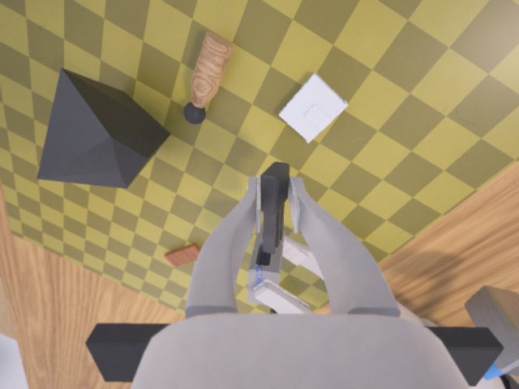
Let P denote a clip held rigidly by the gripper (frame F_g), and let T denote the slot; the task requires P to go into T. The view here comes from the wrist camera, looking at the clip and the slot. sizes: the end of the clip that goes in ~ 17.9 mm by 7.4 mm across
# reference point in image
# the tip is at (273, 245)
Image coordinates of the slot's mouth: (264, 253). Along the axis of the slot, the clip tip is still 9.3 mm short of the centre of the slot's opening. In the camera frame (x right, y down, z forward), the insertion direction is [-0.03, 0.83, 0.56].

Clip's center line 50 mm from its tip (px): (275, 172)
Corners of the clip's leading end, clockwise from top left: (272, 236), (282, 239), (274, 254), (262, 251)
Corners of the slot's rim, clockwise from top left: (259, 242), (272, 244), (269, 266), (255, 264)
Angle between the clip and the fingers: 90°
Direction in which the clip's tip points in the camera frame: [-0.01, 0.88, 0.48]
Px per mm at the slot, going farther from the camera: 1.1
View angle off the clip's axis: 50°
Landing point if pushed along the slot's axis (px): (272, 255)
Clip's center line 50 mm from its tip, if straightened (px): (278, 176)
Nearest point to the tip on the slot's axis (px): (264, 243)
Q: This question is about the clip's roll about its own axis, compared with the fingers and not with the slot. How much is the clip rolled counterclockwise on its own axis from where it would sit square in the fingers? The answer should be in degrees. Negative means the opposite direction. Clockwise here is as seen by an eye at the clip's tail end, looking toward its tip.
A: -22
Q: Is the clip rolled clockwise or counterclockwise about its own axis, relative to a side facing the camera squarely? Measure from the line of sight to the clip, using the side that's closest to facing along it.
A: Clockwise
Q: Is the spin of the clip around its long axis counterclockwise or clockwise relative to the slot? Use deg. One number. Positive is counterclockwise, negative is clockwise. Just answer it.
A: -14
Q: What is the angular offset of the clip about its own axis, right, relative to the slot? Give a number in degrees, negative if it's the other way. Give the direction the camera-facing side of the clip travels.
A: -14
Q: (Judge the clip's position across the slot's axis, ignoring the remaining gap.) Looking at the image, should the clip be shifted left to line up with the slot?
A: Yes
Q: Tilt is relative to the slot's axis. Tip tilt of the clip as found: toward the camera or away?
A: As found, the tip is tilted 6° toward the camera.
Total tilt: 6°
